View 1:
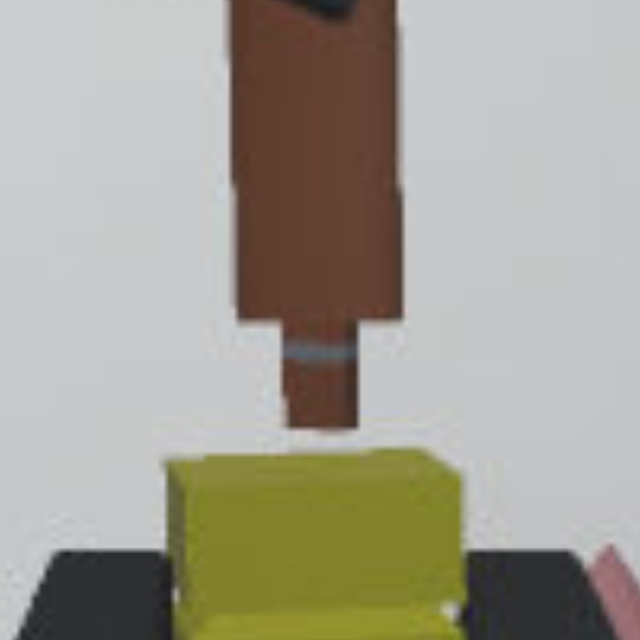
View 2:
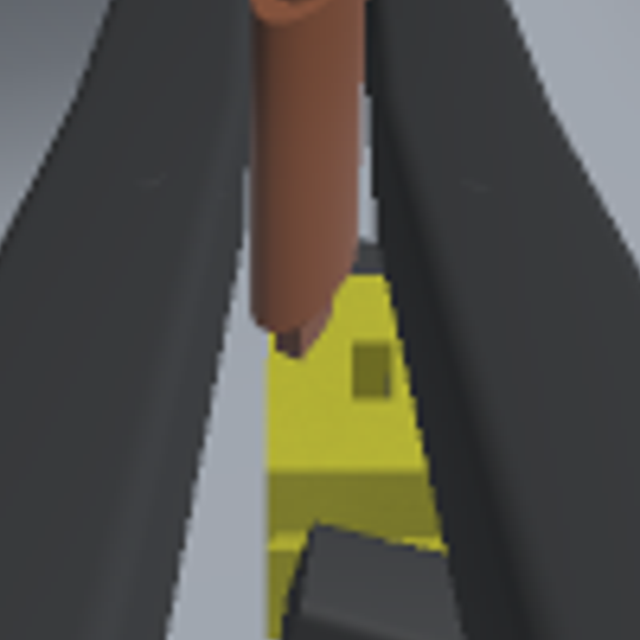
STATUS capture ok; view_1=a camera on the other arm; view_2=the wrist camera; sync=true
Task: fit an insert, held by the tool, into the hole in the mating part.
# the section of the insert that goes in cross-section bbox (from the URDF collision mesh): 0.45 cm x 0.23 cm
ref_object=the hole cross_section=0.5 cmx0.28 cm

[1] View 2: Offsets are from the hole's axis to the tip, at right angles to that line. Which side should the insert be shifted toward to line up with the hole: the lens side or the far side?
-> the lens side
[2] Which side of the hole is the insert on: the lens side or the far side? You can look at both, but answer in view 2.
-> the far side
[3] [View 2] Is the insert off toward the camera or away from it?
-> away
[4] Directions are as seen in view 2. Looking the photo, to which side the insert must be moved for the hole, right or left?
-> Right
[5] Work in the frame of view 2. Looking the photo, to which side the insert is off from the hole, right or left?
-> Left
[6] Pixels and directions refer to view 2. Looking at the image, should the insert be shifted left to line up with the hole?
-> No
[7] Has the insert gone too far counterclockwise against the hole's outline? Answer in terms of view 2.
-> No
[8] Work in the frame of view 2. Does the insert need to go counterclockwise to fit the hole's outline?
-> Yes
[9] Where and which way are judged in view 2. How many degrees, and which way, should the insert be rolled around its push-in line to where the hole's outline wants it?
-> 29° counterclockwise.
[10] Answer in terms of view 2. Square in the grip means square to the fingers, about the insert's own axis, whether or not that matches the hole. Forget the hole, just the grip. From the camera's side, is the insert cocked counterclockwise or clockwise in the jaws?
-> clockwise
